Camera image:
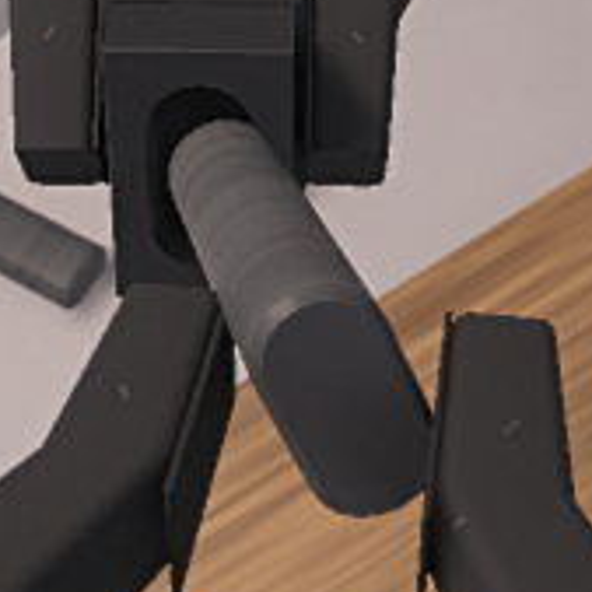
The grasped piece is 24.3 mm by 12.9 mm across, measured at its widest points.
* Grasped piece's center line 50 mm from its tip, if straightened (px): (231, 477)
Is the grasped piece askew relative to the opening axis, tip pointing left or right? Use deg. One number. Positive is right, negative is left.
-11
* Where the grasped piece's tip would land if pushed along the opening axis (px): (246, 177)
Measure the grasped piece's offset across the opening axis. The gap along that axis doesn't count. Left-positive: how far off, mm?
-5 mm
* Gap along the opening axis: 9 mm
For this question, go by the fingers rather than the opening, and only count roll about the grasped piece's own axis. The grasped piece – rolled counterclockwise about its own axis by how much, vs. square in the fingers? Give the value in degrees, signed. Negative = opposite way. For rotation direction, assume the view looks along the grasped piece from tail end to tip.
27
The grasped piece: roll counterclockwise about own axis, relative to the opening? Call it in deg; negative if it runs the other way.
24
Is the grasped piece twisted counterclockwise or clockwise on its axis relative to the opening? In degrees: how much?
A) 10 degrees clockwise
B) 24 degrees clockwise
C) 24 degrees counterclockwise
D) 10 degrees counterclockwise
C
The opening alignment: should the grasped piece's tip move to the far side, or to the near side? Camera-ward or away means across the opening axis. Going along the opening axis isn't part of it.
Far side
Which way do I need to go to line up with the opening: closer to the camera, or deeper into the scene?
Deeper into the scene.
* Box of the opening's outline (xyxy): [145, 87, 256, 266]
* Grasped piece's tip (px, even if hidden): (244, 212)
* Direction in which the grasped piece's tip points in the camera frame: [-0.27, -0.37, 0.89]
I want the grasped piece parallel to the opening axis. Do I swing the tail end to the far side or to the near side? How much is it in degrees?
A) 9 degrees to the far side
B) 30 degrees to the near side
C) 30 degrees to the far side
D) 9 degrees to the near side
A
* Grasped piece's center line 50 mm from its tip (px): (346, 402)
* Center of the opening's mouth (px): (201, 180)
